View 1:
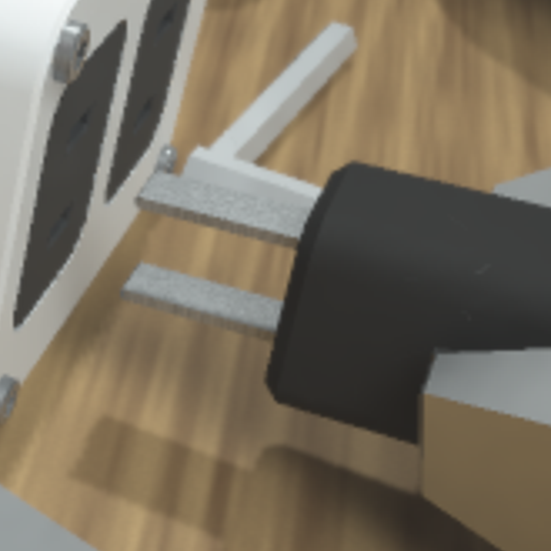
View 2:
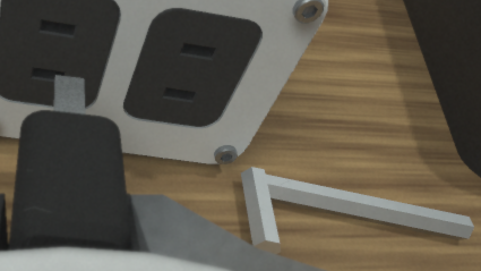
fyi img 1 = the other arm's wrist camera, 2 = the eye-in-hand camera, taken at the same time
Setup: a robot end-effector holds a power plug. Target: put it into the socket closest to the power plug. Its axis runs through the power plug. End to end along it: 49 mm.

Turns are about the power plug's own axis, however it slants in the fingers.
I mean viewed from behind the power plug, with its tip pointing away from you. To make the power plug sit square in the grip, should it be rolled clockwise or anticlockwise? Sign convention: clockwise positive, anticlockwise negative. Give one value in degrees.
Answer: -8

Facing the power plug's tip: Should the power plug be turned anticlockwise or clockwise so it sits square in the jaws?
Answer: clockwise

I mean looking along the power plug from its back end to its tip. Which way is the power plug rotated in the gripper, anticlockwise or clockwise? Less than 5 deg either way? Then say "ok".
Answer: clockwise
